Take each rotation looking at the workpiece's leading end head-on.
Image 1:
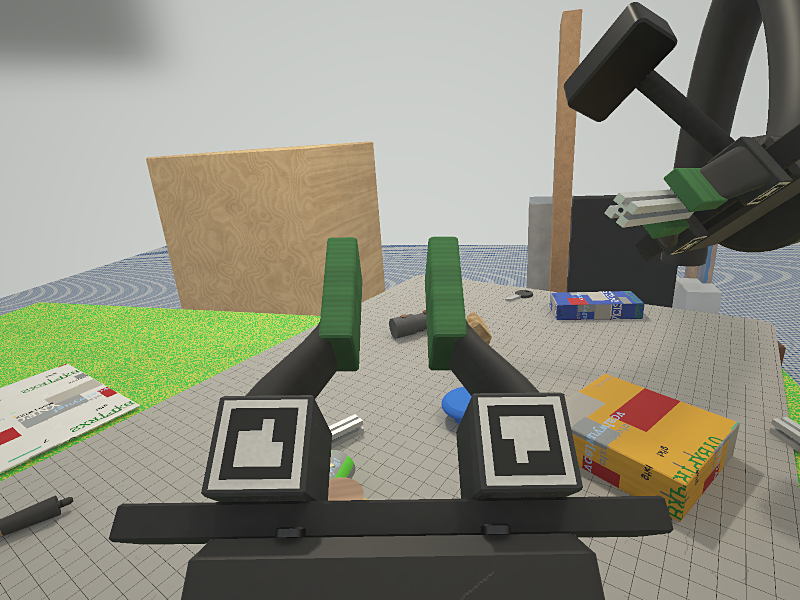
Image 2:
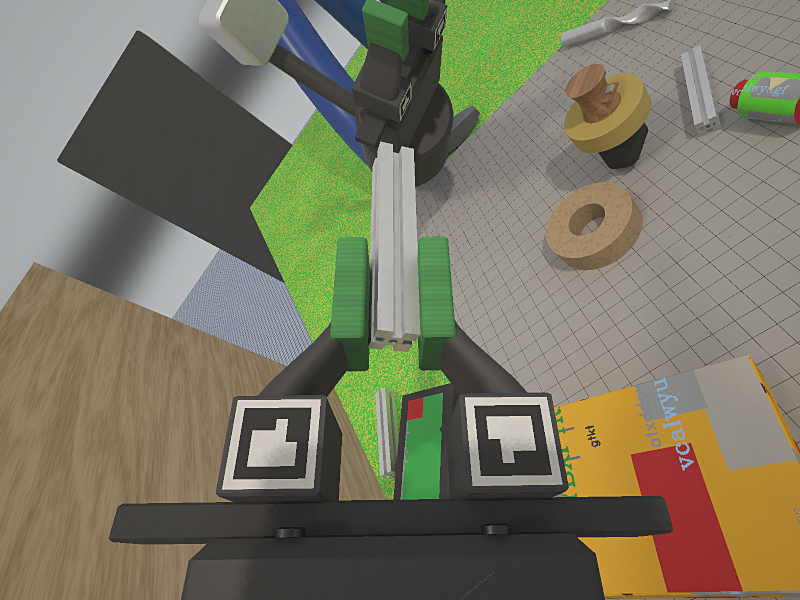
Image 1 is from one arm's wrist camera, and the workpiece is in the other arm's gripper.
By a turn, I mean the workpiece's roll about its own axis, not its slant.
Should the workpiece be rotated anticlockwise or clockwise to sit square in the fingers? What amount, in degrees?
clockwise, 16 deg
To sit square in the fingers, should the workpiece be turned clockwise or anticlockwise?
clockwise
